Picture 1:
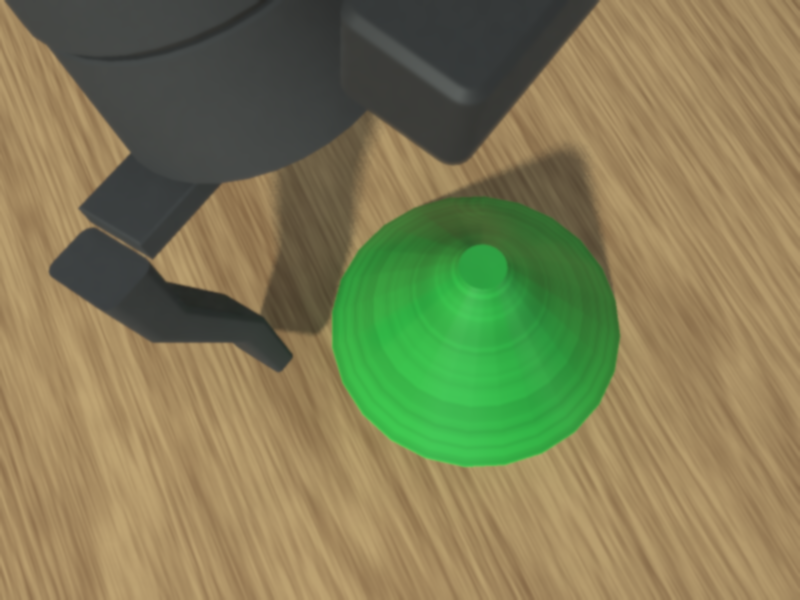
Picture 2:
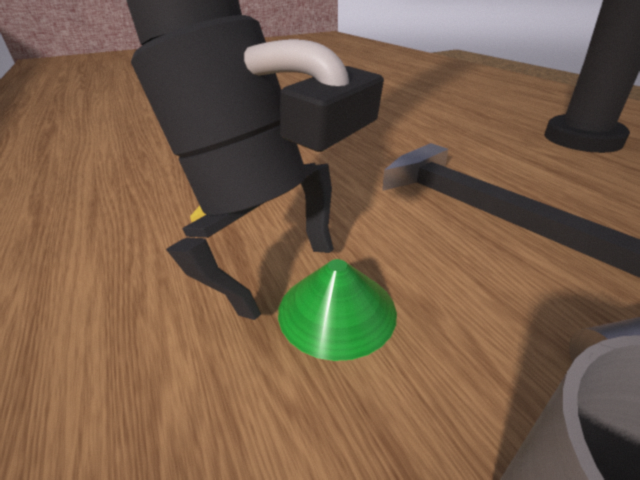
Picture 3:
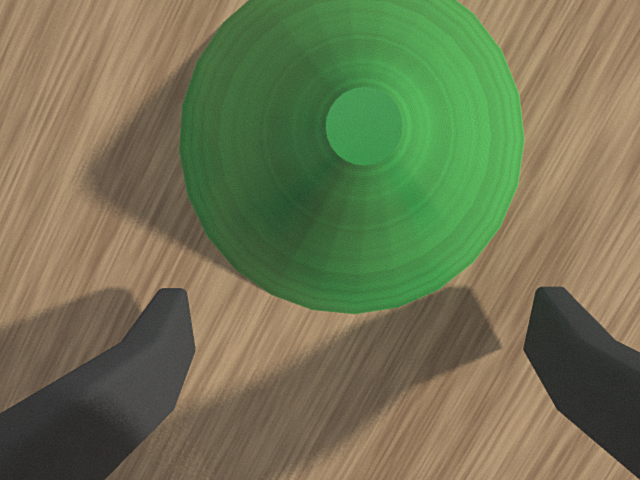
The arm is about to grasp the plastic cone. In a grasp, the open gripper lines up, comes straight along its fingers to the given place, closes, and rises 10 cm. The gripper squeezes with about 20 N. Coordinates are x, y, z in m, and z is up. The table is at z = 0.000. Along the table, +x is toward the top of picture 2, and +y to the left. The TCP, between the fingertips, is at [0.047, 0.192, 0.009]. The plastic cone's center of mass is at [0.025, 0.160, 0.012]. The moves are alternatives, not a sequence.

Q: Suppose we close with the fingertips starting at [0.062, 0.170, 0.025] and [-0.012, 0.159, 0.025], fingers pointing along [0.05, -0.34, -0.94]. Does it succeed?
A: No.

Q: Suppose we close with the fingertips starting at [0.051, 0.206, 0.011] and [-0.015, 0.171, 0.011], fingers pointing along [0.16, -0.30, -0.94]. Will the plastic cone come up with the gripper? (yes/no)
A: no
